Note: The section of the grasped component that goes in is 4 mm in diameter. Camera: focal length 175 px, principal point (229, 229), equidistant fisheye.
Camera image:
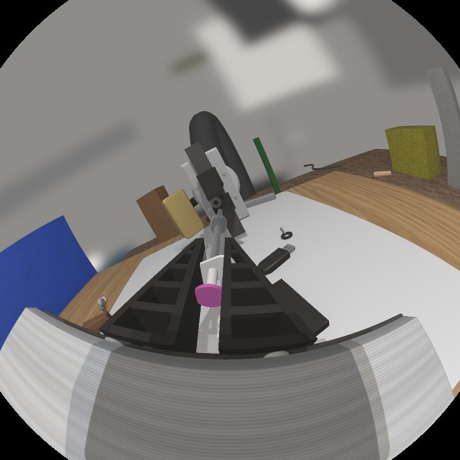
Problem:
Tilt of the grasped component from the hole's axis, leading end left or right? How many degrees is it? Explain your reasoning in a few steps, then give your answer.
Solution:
Leading end at (220, 210)
50 mm back along its center line: (215, 248)
If it were straight, that would be at (214, 218)
The difference has a component of 0.1 px left
At about 1.97 px/mm, that's 0.1 / 1.97 = 0.1 mm
Its rear end leans asin(0.1 / 50) = 0° that way
=> 0 degrees

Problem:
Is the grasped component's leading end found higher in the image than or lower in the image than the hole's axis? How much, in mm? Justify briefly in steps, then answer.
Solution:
Leading end at (220, 210), hole at (215, 202)
Gap along the axis ≈ 19.8 mm
Pushed straight in, it lands at (221, 209)
Its miss has a component of 6.4 px down in the image
Scale that way ≈ 1.13 px/mm
Offset = 6.4 / 1.13 = 5.7 mm
=> Lower, 5.7 mm

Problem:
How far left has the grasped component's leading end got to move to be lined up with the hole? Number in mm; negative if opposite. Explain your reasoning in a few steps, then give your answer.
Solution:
Leading end at (220, 210), hole at (215, 202)
Gap along the axis ≈ 19.8 mm
Pushed straight in, it lands at (221, 209)
Its miss has a component of 5.5 px right
Scale that way ≈ 1.13 px/mm
Offset = 5.5 / 1.13 = 4.9 mm
=> 4.9

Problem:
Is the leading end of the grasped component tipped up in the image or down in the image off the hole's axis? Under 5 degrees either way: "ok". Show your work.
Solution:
Leading end at (220, 210)
50 mm back along its center line: (215, 248)
If it were straight, that would be at (214, 218)
The difference has a component of 31.3 px down in the image
At about 1.94 px/mm, that's 31.3 / 1.94 = 16.1 mm
Its rear end leans asin(16.1 / 50) = 19° that way, so its leading end points up in the image
=> Up

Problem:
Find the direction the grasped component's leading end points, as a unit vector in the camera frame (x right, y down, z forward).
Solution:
[0.00, -0.49, 0.87]

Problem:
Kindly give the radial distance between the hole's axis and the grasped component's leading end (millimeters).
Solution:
7.5 mm
